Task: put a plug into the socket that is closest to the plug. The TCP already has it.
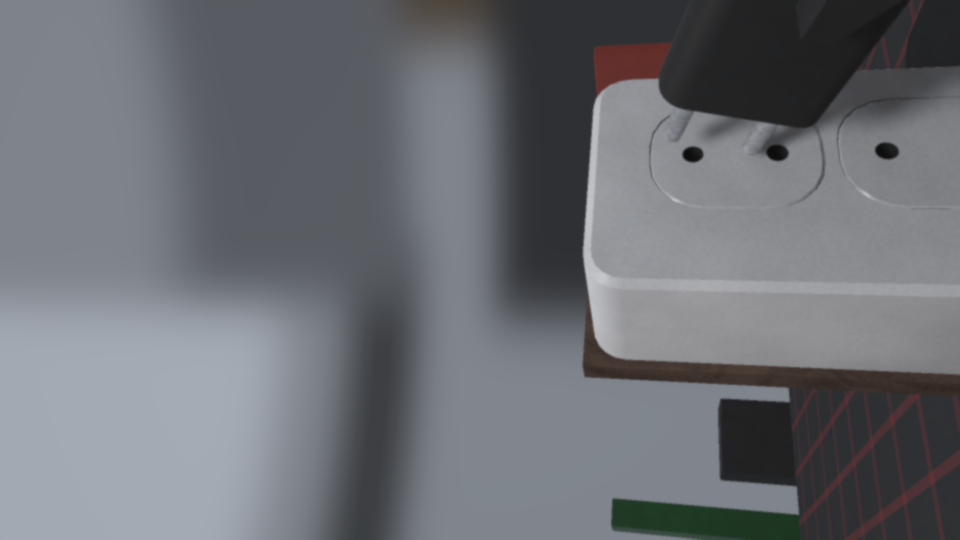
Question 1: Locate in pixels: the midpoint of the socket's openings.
[734, 153]

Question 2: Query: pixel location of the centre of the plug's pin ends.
[710, 143]

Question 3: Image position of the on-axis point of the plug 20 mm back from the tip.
[746, 82]

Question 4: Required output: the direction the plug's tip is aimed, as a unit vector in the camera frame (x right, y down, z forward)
[-0.10, 0.48, 0.87]

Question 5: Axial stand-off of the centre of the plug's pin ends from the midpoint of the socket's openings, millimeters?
4.3 mm

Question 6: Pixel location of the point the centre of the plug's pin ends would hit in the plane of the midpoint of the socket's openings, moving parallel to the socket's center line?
[709, 154]

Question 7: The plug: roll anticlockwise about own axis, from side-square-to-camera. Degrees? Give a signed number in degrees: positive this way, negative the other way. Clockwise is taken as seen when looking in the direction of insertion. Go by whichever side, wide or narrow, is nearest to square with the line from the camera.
24.9

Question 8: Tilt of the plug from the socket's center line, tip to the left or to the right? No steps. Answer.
Left

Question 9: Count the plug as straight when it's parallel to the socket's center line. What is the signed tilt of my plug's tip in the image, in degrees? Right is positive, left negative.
-16.5°
